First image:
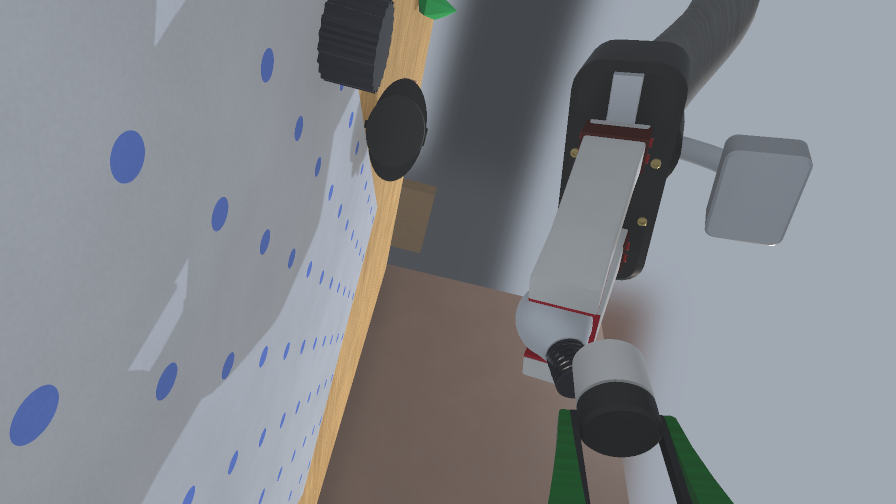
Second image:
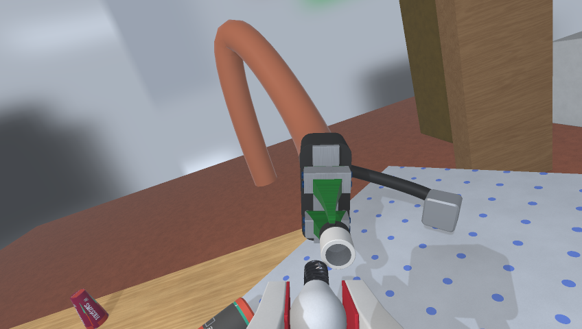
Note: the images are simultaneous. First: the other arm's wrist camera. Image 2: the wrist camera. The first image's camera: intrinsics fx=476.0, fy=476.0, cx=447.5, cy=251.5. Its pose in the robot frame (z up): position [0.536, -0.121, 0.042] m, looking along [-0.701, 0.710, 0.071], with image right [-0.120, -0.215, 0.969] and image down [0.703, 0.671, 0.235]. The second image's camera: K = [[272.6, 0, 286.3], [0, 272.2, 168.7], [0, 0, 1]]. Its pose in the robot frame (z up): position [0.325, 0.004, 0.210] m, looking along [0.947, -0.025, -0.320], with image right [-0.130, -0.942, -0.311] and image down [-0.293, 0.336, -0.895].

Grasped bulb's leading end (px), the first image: (577, 384)
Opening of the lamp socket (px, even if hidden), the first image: (607, 363)
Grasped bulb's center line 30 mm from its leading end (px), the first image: (553, 321)
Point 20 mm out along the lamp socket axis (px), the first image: (599, 318)
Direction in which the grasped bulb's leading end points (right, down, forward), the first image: [0.06, 0.54, -0.84]
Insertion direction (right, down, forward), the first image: [-0.14, 0.55, -0.83]
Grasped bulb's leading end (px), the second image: (315, 268)
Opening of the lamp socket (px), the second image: (338, 255)
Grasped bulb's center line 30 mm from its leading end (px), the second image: (317, 317)
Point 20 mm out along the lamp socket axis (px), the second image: (342, 278)
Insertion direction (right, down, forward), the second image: [0.07, -0.29, 0.95]
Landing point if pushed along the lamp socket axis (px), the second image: (315, 264)
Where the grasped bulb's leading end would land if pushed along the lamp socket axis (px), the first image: (578, 392)

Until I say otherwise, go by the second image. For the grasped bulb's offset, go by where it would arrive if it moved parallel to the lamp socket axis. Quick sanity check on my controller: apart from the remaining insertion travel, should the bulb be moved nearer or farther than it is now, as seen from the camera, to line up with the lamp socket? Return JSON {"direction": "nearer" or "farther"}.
{"direction": "nearer"}

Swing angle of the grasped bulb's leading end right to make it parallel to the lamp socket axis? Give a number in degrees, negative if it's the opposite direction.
-1.3

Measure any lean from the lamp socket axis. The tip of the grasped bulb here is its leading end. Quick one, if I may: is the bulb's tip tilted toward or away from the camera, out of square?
Toward

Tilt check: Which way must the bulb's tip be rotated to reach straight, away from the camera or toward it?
The tip must be rotated 11.7° away from the camera.
